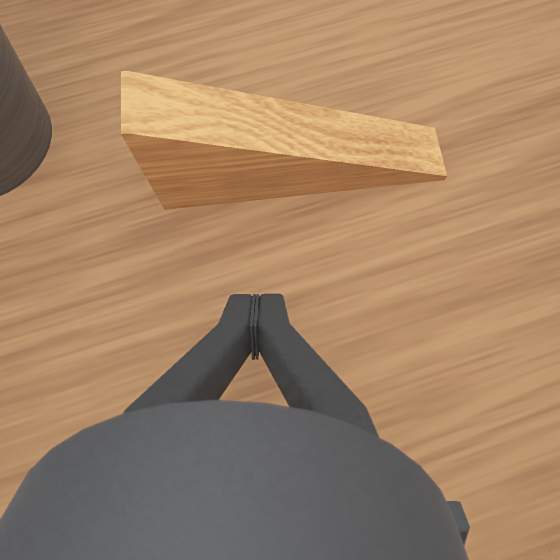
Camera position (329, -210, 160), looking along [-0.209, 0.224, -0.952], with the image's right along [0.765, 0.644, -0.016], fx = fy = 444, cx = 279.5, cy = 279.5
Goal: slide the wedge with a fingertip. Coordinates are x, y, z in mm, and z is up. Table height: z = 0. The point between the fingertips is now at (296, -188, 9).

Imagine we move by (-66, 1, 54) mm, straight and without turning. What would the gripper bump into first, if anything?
Nothing
